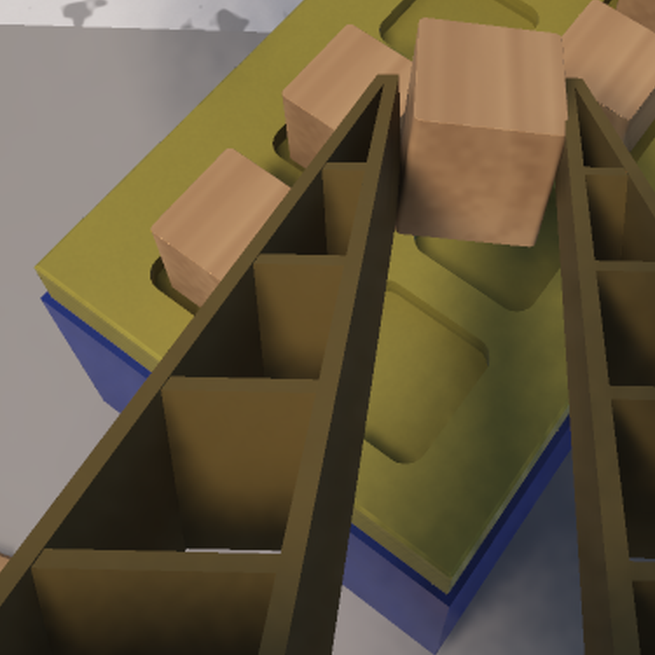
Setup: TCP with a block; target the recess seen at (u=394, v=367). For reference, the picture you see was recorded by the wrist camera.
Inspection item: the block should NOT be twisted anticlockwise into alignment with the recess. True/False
True
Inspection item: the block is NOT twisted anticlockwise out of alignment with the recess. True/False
False
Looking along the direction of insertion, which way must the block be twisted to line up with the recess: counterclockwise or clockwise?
clockwise
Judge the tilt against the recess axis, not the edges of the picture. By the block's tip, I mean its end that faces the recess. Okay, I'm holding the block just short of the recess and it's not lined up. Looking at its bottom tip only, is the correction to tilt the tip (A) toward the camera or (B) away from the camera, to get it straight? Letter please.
B
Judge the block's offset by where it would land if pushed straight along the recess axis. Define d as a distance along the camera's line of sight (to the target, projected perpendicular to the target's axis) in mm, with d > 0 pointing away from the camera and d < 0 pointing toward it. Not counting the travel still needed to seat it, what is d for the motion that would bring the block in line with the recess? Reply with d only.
-10.6
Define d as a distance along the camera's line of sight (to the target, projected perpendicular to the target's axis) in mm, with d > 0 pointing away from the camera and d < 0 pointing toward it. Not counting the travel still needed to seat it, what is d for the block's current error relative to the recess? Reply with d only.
10.6
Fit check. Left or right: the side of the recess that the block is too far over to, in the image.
Right
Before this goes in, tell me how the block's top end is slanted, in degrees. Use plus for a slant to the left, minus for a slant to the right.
-4°
